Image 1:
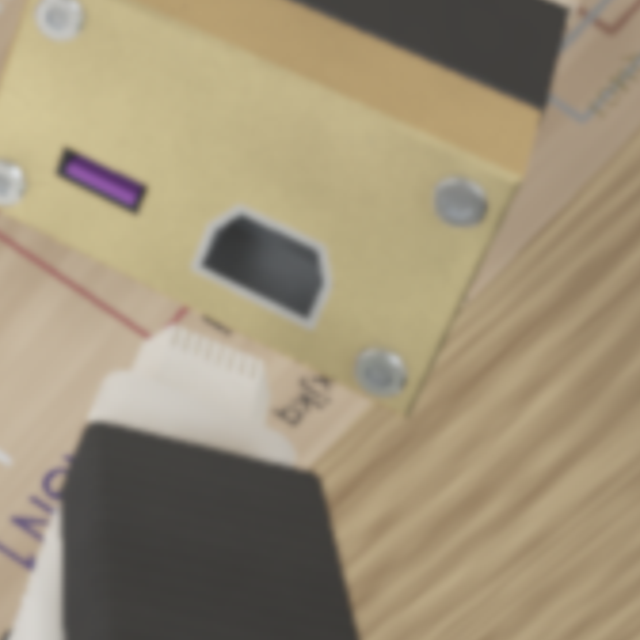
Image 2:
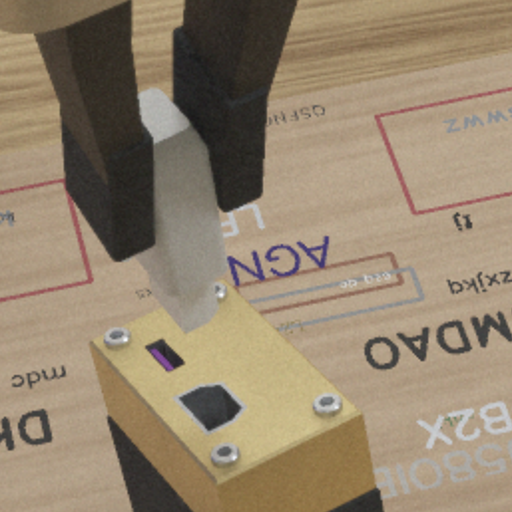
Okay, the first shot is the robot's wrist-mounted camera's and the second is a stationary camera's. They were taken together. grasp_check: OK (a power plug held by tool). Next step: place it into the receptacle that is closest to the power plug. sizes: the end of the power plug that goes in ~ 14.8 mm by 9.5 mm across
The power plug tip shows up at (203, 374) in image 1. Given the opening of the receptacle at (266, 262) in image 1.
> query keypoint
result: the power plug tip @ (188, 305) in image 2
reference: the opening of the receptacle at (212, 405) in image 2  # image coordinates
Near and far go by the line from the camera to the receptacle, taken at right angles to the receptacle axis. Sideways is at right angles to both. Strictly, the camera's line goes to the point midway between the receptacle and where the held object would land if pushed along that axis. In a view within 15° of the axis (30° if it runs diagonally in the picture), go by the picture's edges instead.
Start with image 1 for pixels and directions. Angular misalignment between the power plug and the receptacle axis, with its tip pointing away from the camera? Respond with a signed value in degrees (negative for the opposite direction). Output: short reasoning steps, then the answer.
Tip at (203, 374)
10 mm back along its center line: (189, 431)
If it were straight, that would be at (176, 423)
The difference has a component of 0.8 px away from the camera
At about 7.93 px/mm, that's 0.8 / 7.93 = 0.1 mm
Its rear end leans asin(0.1 / 10) = 1° that way, so its tip points toward the camera
So: -1
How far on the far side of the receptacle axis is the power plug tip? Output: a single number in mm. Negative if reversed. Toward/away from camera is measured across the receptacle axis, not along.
0.0
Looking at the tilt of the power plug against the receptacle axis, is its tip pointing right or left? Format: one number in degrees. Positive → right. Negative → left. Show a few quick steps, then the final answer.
Tip at (203, 374)
10 mm back along its center line: (189, 431)
If it were straight, that would be at (176, 423)
The difference has a component of 15.1 px right
At about 9.88 px/mm, that's 15.1 / 9.88 = 1.5 mm
Its rear end leans asin(1.5 / 10) = 9° that way, so its tip points left
So: -9
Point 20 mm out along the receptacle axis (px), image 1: (223, 339)
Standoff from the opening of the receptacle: 28.1 mm
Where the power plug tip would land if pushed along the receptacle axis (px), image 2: (212, 405)
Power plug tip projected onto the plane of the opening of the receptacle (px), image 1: (266, 262)
